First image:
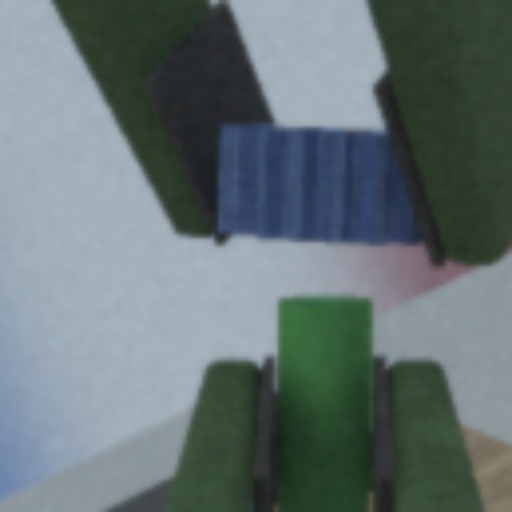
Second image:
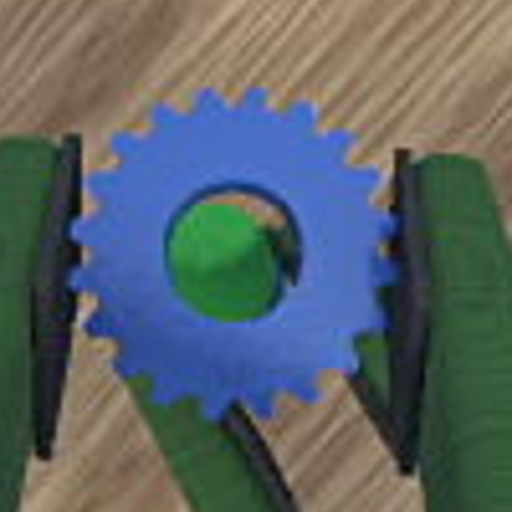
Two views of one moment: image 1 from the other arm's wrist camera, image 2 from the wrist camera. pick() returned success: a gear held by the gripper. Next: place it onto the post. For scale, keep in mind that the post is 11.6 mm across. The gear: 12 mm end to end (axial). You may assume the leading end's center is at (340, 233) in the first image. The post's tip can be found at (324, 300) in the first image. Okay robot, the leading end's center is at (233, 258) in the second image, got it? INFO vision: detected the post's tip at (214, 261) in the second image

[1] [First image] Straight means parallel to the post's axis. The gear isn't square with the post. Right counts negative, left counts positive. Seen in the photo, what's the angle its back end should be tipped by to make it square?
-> 2°
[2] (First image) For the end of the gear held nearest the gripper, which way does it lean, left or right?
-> right
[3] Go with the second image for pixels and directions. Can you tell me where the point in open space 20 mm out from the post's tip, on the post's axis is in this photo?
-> (202, 249)
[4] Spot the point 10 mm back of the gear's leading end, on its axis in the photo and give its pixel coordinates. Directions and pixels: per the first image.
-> (343, 149)
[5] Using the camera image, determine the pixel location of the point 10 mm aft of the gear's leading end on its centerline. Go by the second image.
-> (233, 252)
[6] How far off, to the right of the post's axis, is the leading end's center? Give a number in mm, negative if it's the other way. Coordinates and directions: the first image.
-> 1.9
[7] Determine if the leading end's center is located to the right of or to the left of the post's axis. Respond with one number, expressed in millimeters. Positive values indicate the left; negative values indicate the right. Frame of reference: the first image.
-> -1.9
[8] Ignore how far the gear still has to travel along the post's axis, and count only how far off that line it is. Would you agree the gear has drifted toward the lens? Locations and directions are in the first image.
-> Yes
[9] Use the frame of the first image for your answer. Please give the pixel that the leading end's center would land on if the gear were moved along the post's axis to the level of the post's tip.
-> (340, 301)
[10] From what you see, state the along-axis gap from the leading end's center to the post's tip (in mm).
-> 8.3 mm
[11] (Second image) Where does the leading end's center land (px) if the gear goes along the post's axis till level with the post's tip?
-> (236, 263)
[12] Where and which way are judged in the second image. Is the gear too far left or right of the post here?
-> right
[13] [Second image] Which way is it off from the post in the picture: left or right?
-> Right
